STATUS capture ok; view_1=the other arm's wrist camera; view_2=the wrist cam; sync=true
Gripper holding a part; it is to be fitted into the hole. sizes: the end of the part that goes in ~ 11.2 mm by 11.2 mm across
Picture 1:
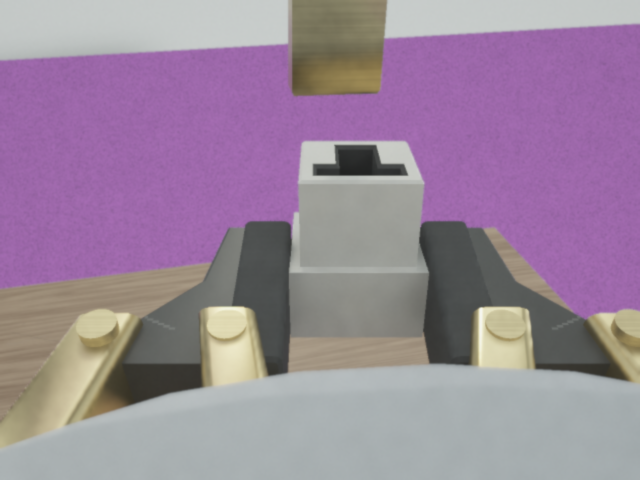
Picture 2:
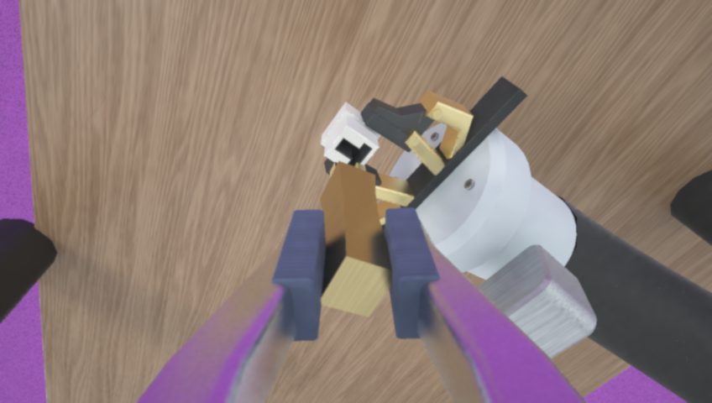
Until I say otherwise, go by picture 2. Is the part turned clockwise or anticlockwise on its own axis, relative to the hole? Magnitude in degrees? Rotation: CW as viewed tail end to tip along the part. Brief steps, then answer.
Across its tip, its midline runs from [333, 166] to [357, 176]
Matched to the hole, that would run from [334, 164] to [356, 178]
So it's rolled about 11° anticlockwise
So: anticlockwise, 11 degrees
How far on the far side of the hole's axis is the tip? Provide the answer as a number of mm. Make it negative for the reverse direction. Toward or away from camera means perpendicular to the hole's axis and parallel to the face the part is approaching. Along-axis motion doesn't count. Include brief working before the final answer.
Picture 2: tip at [345, 171], hole at [351, 151]
Picture 1: tip at [327, 83], hole at [357, 159]
Let g be the gap along the axis, d the offset away from picture 2's camera, and s the offset to the right in picture 2
s ≈ -2.5 mm
In picture 2 it looks 7.5 mm out along the axis: 0.41 g + 0.91 d + 0.02 s = 7.5
In picture 1 it looks 9.8 mm out along the axis: 0.94 g - 0.22 d - 0.26 s = 9.8
Solving: g = 10.6 mm, d = 3.5 mm
So: 3.5
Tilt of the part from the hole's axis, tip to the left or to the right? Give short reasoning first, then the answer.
Tip at [345, 171]
50 mm back along its center line: [354, 259]
If it were straight, that would be at [345, 258]
The difference has a component of 9.2 px to the right
At about 3.72 px/mm, that's 9.2 / 3.72 = 2.5 mm
Its tail end leans asin(2.5 / 50) = 3° that way, so its tip points to the left
So: left
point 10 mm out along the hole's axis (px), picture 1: [360, 87]
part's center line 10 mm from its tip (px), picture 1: [330, 2]
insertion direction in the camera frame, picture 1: [0.00, 0.88, 0.47]
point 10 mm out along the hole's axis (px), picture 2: [351, 162]
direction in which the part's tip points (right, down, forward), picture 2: [-0.08, -0.54, 0.84]
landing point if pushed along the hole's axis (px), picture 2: [345, 159]
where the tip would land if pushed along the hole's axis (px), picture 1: [327, 159]
